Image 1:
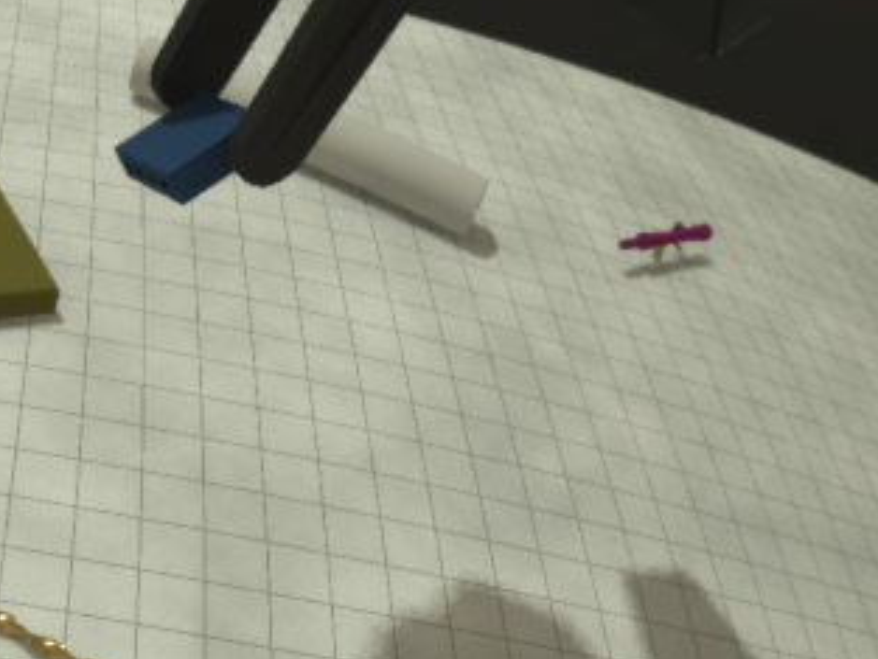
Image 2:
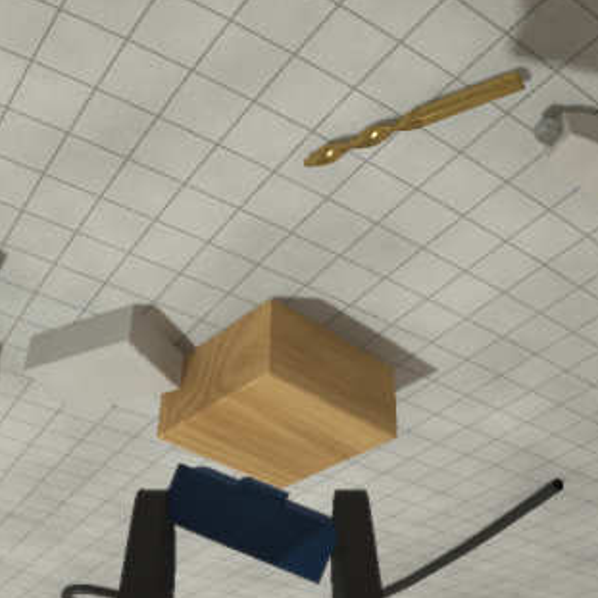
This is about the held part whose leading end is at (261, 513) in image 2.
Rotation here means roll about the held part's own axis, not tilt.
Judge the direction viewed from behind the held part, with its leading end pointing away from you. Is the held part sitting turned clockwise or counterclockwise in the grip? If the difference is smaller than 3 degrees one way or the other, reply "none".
Clockwise
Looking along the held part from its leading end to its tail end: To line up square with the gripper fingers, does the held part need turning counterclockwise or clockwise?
Clockwise
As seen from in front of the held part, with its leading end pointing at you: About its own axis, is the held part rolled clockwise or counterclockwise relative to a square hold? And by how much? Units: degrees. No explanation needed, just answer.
Counterclockwise, 22 degrees
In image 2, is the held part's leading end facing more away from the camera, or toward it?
Away
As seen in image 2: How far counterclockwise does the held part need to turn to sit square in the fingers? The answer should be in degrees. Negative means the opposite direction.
22
